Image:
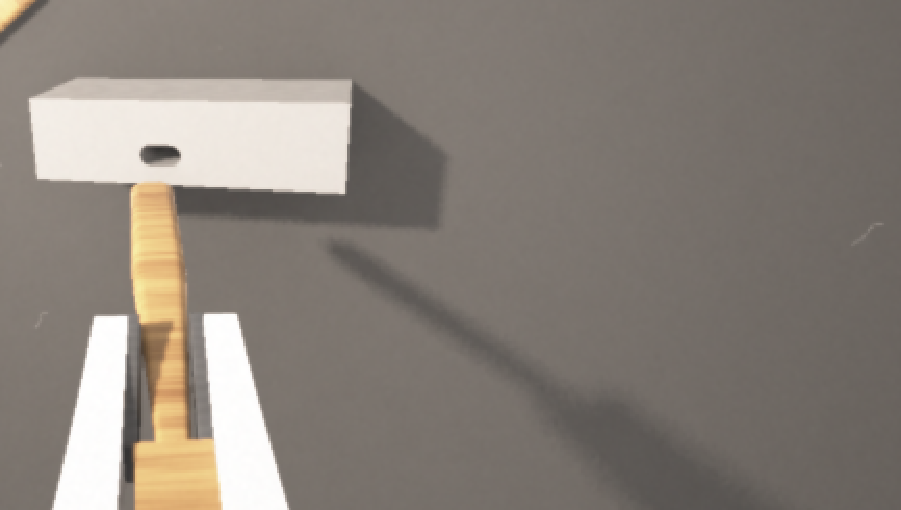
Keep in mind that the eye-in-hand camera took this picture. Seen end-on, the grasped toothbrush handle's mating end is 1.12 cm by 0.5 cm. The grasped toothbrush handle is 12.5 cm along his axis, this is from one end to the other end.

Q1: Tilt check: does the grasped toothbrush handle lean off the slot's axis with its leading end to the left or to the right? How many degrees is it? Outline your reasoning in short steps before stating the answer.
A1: Leading end at (151, 187)
50 mm back along its center line: (159, 277)
If it were straight, that would be at (86, 260)
The difference has a component of 69.9 px to the right
At about 4.63 px/mm, that's 69.9 / 4.63 = 15.1 mm
Its tail end leans asin(15.1 / 50) = 18° that way, so its leading end points to the left
Answer: 18° left

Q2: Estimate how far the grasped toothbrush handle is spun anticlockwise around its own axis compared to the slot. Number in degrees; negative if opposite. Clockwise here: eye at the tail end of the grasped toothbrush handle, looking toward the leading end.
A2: -1

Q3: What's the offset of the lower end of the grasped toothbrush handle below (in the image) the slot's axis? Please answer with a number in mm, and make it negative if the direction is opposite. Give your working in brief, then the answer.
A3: Leading end at (151, 187), slot at (160, 155)
Gap along the axis ≈ 22.4 mm
Pushed straight in, it lands at (172, 164)
Its miss has a component of 7.9 px toward the bottom of the picture
Scale that way ≈ 3.19 px/mm
Offset = 7.9 / 3.19 = 2.5 mm
Answer: 2.5

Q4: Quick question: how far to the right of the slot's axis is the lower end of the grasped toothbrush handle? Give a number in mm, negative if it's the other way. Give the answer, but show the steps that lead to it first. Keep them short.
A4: Leading end at (151, 187), slot at (160, 155)
Gap along the axis ≈ 22.4 mm
Pushed straight in, it lands at (172, 164)
Its miss has a component of 11.9 px to the right
Scale that way ≈ 3.21 px/mm
Offset = 11.9 / 3.21 = 3.7 mm
Answer: 3.7

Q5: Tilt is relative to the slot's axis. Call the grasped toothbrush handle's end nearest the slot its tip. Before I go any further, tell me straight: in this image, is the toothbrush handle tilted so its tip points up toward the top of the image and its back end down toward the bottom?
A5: Yes

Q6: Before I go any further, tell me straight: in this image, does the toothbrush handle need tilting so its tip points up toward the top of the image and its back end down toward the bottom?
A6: No

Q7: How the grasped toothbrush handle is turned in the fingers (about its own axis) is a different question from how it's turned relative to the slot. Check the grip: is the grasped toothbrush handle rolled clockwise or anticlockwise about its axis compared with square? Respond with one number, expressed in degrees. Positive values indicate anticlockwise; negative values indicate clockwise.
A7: 0

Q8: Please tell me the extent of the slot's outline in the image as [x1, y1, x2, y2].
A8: [139, 144, 180, 166]

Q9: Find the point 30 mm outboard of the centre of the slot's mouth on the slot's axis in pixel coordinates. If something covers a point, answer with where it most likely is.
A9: (130, 185)
